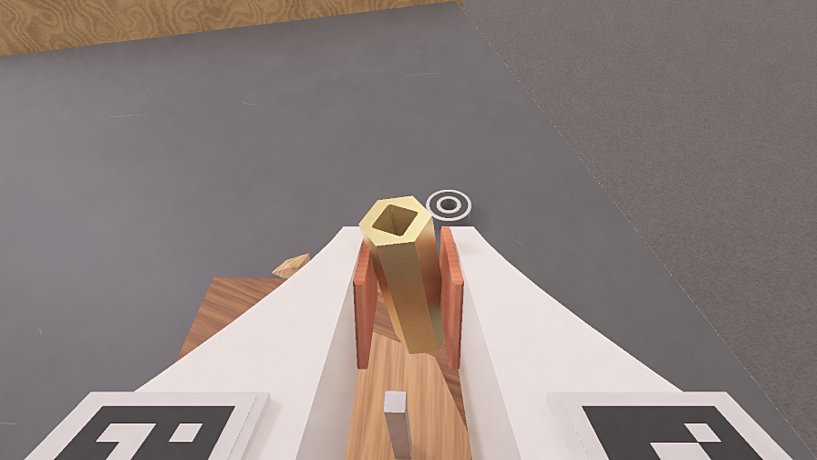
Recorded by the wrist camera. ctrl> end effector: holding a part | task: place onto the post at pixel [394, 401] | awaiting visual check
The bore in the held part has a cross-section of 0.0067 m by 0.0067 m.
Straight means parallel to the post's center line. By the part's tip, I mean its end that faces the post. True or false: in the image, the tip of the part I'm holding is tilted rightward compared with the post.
True
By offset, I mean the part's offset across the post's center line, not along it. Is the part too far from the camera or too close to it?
Too far from the camera, by 4.0 mm.
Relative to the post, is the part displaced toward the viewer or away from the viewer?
Away from the viewer
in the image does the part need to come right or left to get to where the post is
left
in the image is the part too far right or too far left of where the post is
too far right
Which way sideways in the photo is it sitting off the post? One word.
right
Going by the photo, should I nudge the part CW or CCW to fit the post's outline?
Nudge it 26° CCW.
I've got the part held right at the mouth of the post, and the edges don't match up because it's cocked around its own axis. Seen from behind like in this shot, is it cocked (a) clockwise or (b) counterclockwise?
a
